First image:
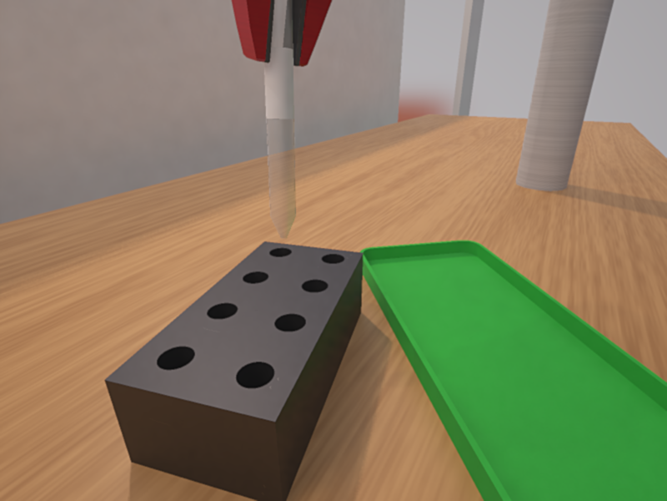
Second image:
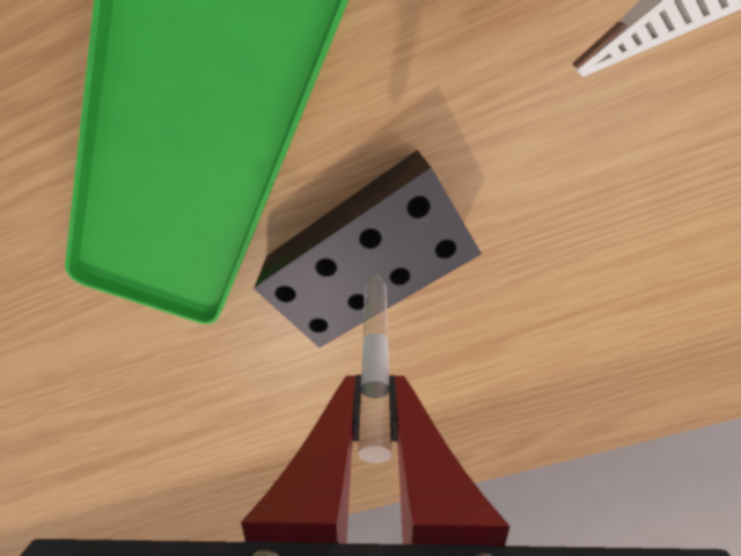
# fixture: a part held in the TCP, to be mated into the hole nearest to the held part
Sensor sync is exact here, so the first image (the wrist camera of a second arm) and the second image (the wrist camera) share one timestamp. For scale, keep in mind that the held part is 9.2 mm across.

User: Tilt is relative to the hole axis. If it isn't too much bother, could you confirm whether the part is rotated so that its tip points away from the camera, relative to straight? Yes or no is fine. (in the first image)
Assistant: No

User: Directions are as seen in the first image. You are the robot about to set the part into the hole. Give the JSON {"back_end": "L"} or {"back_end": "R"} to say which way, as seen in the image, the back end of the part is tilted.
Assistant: {"back_end": "R"}

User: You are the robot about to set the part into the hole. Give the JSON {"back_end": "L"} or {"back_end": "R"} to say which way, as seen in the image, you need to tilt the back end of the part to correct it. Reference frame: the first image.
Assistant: {"back_end": "L"}

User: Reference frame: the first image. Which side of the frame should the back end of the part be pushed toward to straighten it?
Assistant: Left
